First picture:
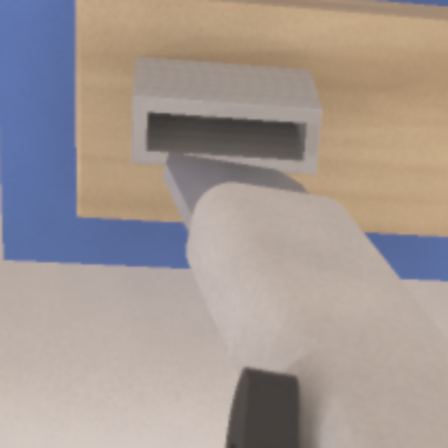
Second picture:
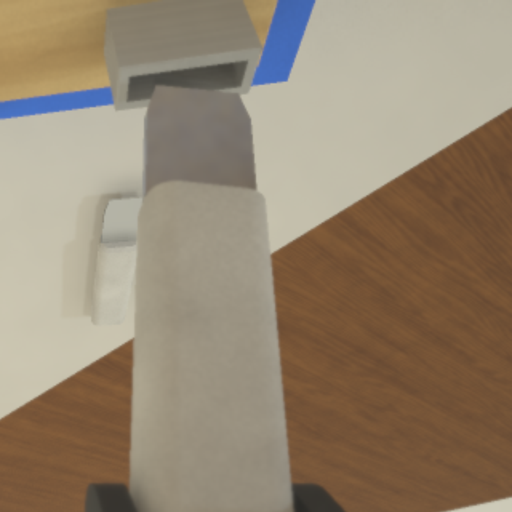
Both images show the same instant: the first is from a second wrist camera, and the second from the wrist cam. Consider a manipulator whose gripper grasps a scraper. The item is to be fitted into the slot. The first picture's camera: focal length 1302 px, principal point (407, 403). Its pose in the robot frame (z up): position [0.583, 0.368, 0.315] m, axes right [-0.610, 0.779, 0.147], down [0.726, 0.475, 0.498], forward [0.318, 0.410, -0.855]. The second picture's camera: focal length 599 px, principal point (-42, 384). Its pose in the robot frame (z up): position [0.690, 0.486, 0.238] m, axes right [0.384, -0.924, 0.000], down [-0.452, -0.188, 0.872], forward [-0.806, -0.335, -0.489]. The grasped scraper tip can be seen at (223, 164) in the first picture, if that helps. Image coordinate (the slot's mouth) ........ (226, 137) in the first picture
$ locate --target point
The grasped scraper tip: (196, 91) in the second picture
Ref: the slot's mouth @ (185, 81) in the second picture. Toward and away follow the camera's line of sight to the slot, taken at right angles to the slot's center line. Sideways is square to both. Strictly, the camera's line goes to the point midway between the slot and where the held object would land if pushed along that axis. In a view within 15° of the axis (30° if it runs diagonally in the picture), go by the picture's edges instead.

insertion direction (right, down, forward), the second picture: [0.00, -0.87, 0.49]
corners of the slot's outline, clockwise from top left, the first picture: (147, 111), (306, 123), (303, 161), (146, 151)
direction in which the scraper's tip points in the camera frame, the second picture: [0.15, -0.89, 0.42]

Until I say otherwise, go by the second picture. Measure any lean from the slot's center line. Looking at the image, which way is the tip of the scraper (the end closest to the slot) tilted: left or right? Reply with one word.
right

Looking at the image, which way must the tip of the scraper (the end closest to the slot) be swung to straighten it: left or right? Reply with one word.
left
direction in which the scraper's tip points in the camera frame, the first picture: [-0.30, -0.46, 0.83]
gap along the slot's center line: 6.5 mm

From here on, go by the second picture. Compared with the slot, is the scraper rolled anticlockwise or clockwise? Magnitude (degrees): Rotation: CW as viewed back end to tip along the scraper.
clockwise, 9 degrees

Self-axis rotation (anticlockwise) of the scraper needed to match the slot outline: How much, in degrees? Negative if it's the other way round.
+9
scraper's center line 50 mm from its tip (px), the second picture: (201, 289)
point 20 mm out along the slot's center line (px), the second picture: (203, 144)
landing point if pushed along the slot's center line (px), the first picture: (222, 150)
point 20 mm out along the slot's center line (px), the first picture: (230, 182)
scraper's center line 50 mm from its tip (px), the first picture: (301, 291)
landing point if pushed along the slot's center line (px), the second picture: (190, 72)

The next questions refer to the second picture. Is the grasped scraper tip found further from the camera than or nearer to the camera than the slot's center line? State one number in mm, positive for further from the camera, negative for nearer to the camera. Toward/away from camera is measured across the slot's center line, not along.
-1.8
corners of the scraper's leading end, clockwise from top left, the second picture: (156, 85), (238, 93), (236, 97), (154, 89)
